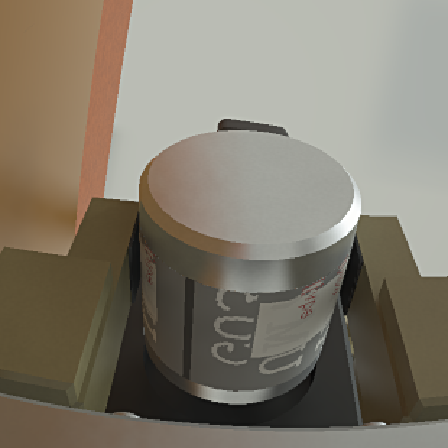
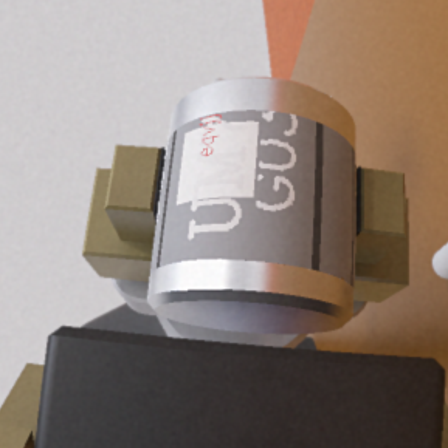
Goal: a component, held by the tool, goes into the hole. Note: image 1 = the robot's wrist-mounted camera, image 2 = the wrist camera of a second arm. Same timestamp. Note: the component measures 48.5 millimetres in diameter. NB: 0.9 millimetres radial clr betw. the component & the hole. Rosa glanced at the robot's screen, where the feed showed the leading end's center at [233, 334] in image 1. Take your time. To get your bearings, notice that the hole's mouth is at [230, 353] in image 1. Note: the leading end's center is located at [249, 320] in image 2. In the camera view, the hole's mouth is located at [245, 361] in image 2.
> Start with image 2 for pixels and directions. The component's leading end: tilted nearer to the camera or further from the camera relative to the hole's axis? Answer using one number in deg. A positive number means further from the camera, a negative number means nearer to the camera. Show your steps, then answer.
Leading end at [249, 320]
50 mm back along its center line: [262, 131]
If it were straight, that would be at [263, 131]
The difference has a component of 0.6 px nearer to the camera
At about 1.83 px/mm, that's 0.6 / 1.83 = 0.3 mm
Its rear end leans asin(0.3 / 50) = 0° that way
So: 0
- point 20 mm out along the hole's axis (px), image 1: [236, 308]
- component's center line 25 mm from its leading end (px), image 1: [241, 270]
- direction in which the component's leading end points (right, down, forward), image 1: [-0.05, 0.91, 0.41]
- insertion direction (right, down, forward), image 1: [-0.05, 0.91, 0.41]
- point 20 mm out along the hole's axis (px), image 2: [252, 277]
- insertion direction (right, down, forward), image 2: [-0.09, 0.97, -0.24]
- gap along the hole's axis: 9.9 mm
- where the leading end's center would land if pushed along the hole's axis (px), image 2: [245, 361]
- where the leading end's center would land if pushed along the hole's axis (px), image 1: [230, 355]
